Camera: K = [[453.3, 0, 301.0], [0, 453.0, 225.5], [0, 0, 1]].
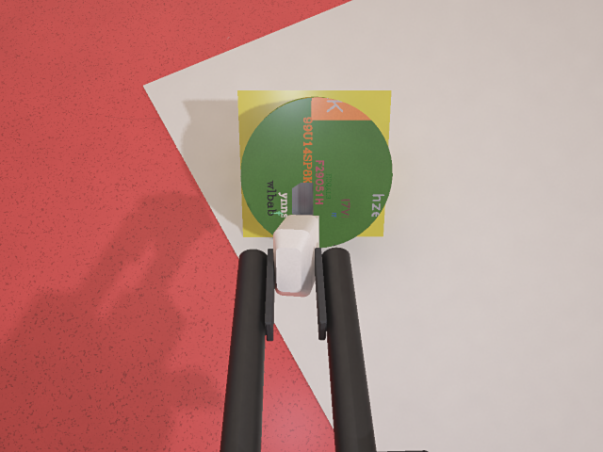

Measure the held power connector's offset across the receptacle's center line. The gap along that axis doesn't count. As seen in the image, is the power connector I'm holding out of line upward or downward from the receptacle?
downward
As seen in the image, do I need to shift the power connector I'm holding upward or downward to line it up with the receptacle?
upward
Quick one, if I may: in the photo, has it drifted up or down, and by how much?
Down, 3.8 mm
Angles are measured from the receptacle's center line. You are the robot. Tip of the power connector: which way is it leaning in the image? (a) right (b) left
a
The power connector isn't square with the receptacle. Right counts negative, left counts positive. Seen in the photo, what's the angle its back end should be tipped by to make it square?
-11°
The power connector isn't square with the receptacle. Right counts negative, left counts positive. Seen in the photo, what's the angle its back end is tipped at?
11°
